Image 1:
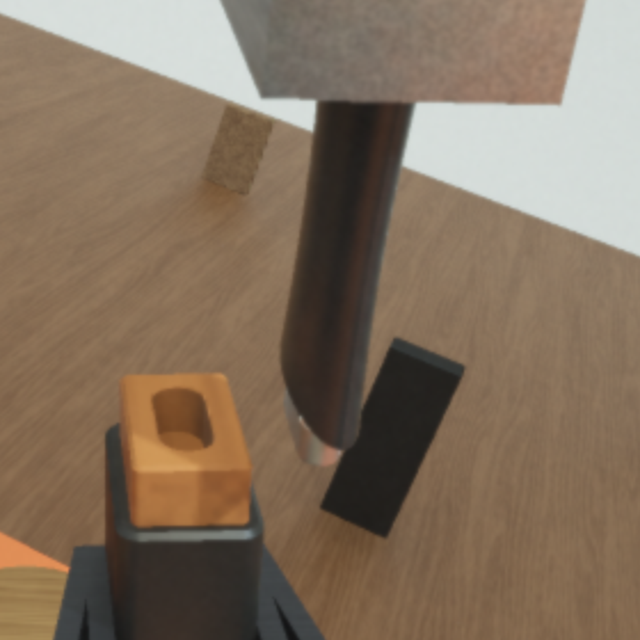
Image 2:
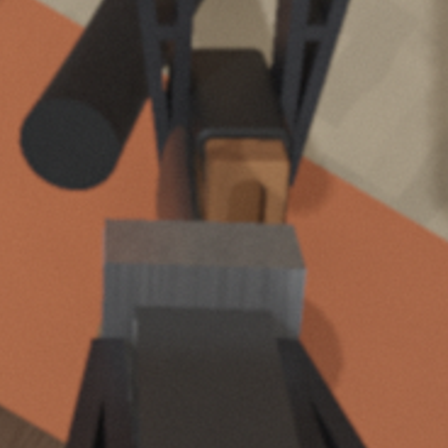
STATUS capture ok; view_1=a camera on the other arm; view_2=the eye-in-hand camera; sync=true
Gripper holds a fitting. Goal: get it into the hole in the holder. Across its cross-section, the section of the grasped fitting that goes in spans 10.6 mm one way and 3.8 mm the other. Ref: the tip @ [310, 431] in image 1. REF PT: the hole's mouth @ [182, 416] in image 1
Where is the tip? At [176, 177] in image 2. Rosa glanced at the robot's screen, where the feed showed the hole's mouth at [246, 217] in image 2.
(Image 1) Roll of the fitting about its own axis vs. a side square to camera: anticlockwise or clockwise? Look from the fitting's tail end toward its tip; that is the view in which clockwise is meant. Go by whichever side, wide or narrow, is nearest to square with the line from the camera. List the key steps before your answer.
Across its tip, its midline runs from [290, 431] to [330, 432]
Square to the camera, that would run from [290, 428] to [330, 435]
So it's rolled about 15° anticlockwise
So: anticlockwise
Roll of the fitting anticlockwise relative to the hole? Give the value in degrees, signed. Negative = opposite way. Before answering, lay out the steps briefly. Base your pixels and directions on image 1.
Across its tip, its midline runs from [290, 431] to [330, 432]
Matched to the hole, that would run from [290, 431] to [330, 431]
So it's rolled about 1° clockwise
So: -1
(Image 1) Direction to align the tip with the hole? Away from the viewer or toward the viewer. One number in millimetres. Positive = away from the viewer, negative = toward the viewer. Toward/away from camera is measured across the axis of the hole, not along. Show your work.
Image 1: tip at [310, 431], hole at [182, 416]
Image 2: tip at [176, 177], hole at [246, 217]
Let g be the gap along the axis, d the offset away from image 1's camera, and s the offset to the right in image 1
s ≈ 11.9 mm
In image 1 it looks -0.8 mm out along the axis: 0.86 g + 0.51 d - 0.03 s = -0.8
In image 2 it looks -7.9 mm across the axis (right is positive): -0.44 d - 0.9 s = -7.9
Solving: g = 3.3 mm, d = -6.4 mm
So: 6.4
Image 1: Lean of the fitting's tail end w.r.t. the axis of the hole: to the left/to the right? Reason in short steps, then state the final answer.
Tip at [310, 431]
30 mm back along its center line: [358, 119]
If it were straight, that would be at [339, 109]
The difference has a component of 18.6 px to the right
At about 12.94 px/mm, that's 18.6 / 12.94 = 1.4 mm
Its tail end leans asin(1.4 / 30) = 3° that way, so its tip points to the left
So: right
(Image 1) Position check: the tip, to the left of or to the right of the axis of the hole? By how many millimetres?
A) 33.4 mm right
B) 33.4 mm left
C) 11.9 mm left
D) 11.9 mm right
D
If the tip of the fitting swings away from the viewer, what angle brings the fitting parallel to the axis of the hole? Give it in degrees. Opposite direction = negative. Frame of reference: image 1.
-4
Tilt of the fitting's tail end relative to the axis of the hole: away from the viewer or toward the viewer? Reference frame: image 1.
toward
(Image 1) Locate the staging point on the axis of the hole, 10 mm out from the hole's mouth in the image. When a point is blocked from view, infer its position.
[185, 324]
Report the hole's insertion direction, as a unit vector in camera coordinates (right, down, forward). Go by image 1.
[0.01, 0.91, 0.43]
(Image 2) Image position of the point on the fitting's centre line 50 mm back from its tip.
[201, 394]
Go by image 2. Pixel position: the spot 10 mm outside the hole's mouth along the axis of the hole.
[256, 257]
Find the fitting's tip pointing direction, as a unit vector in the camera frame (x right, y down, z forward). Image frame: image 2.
[0.04, -0.36, 0.93]
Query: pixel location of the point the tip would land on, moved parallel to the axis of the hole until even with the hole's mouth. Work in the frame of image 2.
[174, 165]
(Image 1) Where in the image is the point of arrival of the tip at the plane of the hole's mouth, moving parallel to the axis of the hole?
[307, 462]
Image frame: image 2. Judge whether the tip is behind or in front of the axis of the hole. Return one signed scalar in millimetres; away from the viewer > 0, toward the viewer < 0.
-10.6
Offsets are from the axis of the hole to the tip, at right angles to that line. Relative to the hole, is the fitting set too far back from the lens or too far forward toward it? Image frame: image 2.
Too far forward toward the lens, 10.6 mm.
